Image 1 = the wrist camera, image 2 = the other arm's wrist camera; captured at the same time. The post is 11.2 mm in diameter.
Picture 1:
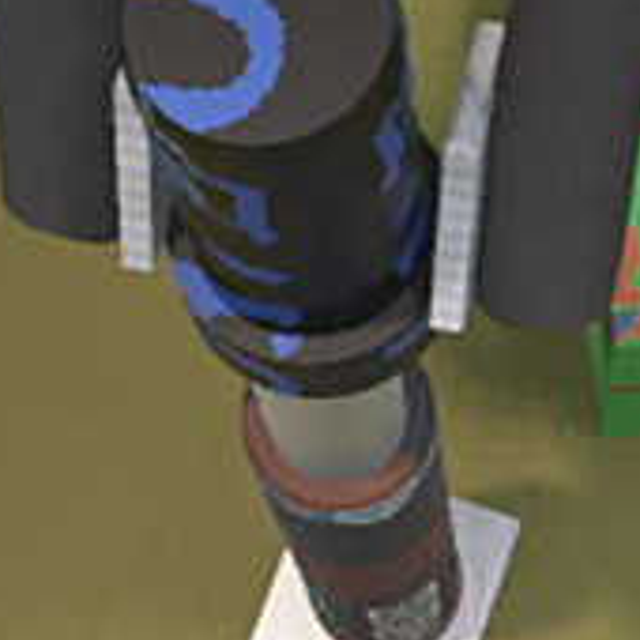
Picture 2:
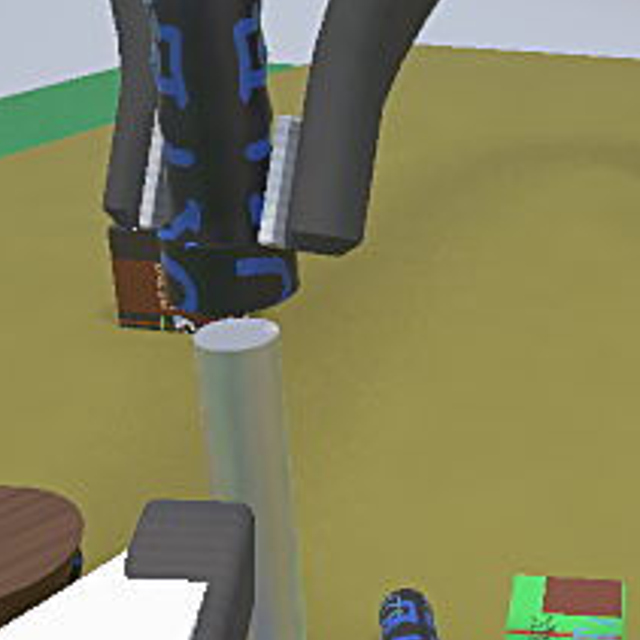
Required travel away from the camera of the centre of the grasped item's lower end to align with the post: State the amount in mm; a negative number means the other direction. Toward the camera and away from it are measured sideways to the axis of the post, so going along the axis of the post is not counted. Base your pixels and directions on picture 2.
8
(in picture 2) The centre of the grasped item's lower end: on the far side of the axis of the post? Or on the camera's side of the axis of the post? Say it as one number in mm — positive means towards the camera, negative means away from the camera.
8
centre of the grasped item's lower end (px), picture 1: (321, 265)
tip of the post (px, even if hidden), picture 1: (276, 199)
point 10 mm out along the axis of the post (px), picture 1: (261, 146)
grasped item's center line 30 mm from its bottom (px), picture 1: (275, 87)
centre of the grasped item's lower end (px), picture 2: (233, 291)
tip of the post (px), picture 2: (235, 333)
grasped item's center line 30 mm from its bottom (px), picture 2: (208, 47)
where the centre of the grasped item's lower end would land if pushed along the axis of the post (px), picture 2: (239, 356)
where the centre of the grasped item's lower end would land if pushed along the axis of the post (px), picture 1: (331, 306)
